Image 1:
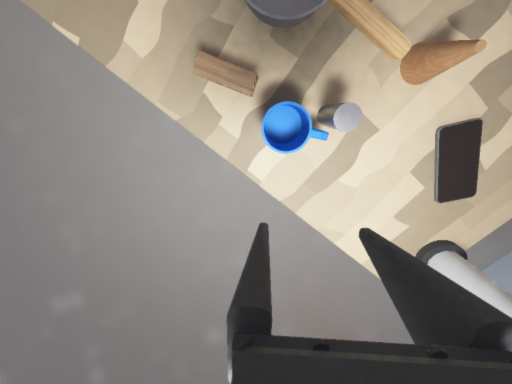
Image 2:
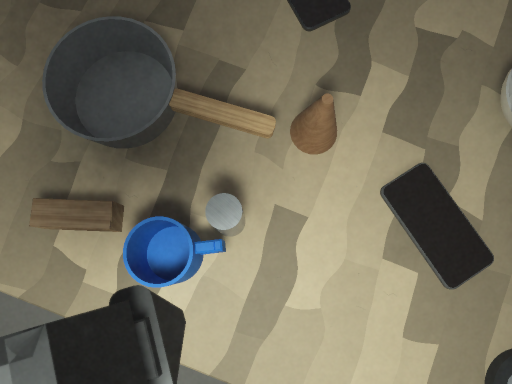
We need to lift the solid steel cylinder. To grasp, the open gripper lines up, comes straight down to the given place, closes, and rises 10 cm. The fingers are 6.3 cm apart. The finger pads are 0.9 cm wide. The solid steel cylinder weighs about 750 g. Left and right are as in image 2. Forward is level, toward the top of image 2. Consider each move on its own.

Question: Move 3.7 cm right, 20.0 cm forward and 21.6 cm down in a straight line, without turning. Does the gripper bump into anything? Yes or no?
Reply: Yes

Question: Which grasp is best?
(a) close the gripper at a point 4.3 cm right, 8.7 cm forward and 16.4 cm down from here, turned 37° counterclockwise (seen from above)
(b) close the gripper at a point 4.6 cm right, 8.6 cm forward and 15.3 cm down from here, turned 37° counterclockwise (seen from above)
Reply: (a)

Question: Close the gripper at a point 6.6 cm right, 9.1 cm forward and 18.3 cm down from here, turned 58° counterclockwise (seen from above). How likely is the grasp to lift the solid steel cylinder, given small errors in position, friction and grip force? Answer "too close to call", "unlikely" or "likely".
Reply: unlikely

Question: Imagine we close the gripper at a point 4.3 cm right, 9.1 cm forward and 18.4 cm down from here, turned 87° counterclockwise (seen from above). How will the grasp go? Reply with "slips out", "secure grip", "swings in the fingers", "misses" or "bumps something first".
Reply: secure grip

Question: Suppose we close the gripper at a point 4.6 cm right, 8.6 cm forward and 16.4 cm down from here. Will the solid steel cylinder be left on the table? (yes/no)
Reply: no

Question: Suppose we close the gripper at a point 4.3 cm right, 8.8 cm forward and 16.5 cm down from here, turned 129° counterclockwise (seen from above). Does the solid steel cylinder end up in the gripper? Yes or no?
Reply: Yes

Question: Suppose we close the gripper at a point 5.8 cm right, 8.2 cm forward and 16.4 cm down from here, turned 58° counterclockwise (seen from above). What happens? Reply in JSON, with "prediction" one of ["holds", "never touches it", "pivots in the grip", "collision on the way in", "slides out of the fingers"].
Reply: {"prediction": "slides out of the fingers"}

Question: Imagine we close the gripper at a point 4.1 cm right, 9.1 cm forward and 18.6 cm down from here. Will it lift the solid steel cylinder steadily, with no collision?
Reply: Yes

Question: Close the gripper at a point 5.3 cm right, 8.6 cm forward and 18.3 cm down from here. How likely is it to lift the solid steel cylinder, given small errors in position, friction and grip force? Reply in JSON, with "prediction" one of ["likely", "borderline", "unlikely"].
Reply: {"prediction": "likely"}
